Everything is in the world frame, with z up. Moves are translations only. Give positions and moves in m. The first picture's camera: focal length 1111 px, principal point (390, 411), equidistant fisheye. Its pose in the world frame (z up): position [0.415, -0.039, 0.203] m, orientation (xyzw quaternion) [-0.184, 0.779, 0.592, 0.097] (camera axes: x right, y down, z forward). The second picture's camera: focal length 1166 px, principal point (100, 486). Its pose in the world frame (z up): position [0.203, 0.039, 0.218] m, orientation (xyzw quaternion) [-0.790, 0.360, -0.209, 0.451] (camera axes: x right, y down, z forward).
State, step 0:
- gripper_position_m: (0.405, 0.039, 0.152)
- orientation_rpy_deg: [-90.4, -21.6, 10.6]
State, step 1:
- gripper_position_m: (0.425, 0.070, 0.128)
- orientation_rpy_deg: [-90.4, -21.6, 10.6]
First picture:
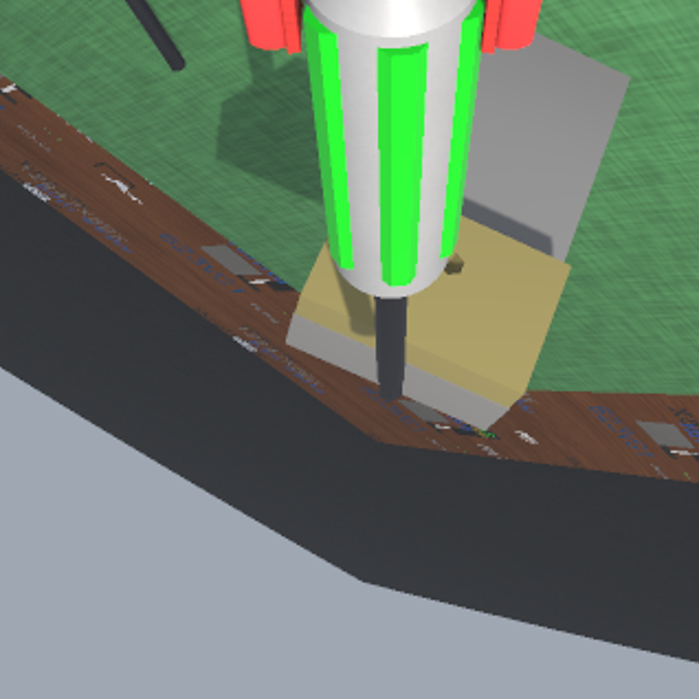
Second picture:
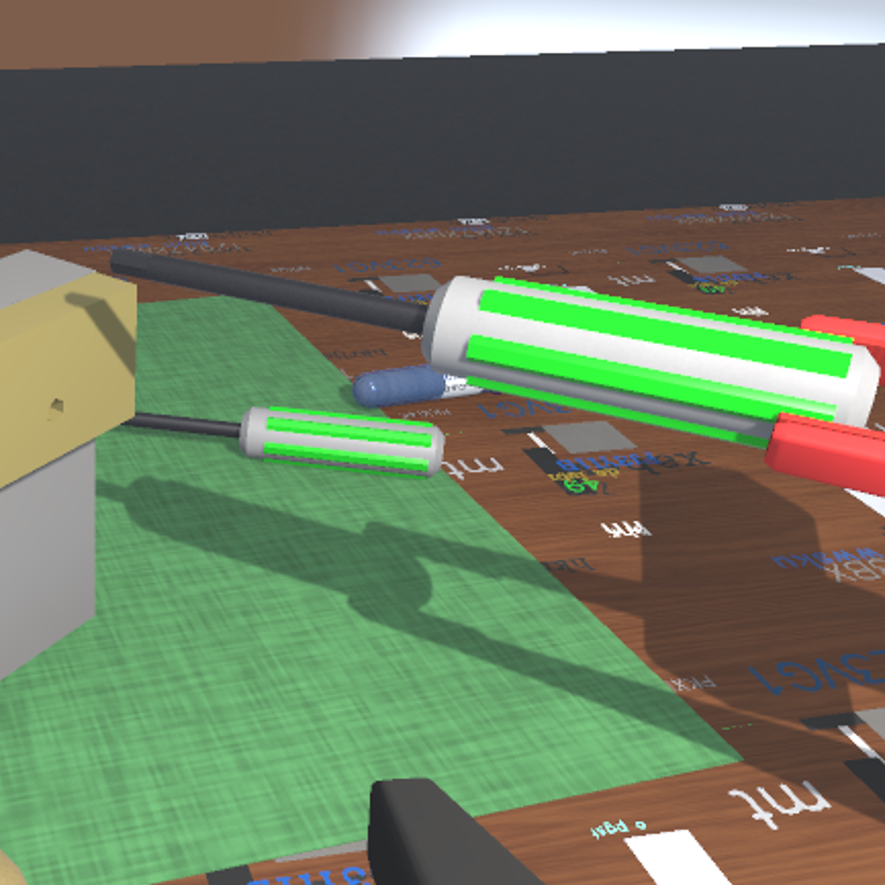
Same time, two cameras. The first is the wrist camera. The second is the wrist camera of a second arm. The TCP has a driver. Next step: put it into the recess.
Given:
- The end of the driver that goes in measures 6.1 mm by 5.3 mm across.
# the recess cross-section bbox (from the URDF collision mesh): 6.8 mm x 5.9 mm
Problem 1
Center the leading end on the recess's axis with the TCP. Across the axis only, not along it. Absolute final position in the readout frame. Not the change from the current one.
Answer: (0.422, 0.070, 0.085)

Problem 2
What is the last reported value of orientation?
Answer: [-90.4, -21.6, 10.6]

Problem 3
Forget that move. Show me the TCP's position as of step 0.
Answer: (0.405, 0.039, 0.152)

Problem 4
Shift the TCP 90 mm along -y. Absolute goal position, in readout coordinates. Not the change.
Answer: (0.425, -0.020, 0.128)
